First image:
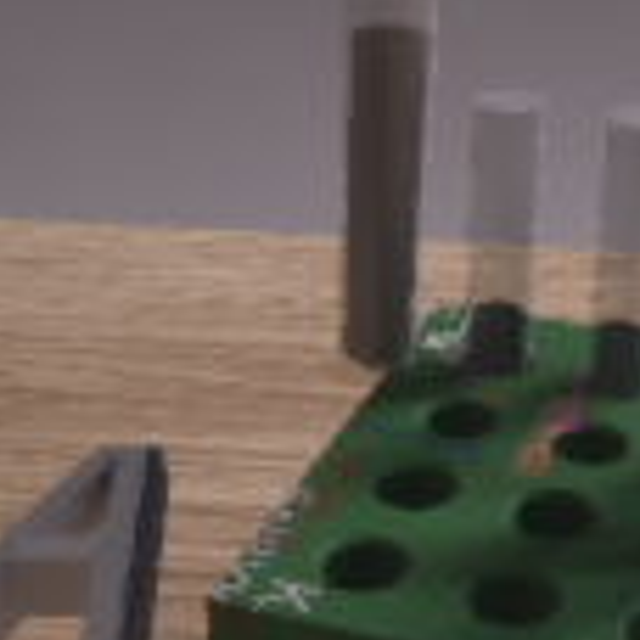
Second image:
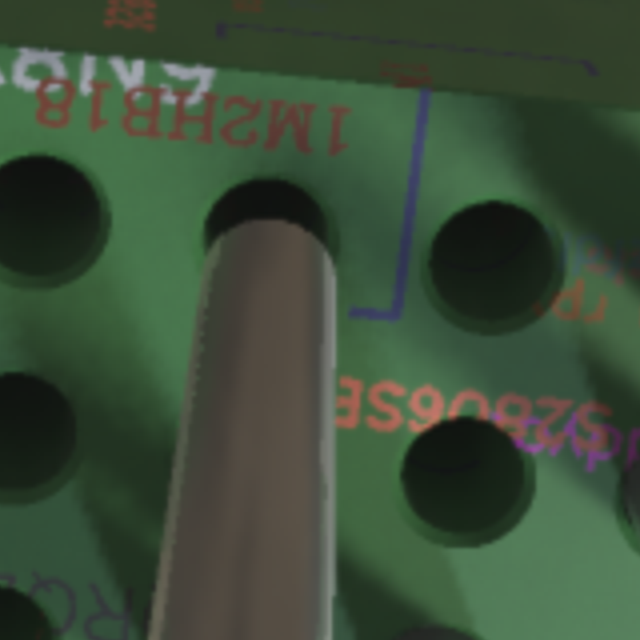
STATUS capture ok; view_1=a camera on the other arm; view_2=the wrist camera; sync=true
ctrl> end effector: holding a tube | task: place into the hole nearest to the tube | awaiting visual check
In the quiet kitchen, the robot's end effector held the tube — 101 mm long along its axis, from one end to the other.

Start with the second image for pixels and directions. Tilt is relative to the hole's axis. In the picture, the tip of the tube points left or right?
right
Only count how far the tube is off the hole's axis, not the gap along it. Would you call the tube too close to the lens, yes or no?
Yes
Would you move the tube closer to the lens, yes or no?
No
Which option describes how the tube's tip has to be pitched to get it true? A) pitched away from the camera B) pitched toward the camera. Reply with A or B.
A
